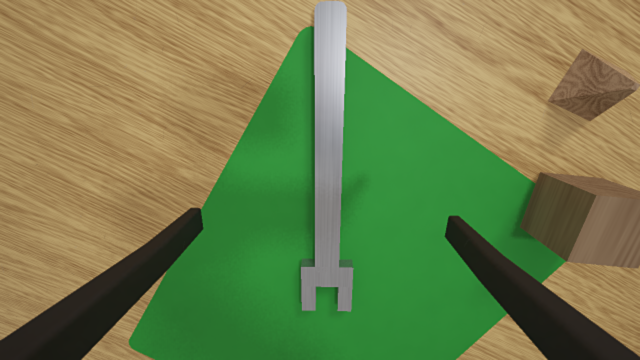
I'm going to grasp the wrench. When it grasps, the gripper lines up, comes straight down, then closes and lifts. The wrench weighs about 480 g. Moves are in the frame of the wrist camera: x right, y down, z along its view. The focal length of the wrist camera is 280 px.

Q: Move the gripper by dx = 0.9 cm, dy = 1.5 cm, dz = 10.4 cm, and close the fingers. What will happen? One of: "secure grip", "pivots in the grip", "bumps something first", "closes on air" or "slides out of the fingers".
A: secure grip

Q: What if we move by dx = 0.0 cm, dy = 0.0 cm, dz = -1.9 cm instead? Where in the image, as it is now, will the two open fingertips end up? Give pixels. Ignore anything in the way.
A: [180, 226] and [470, 235]

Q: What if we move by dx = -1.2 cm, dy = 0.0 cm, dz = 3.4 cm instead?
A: [207, 210] and [396, 216]
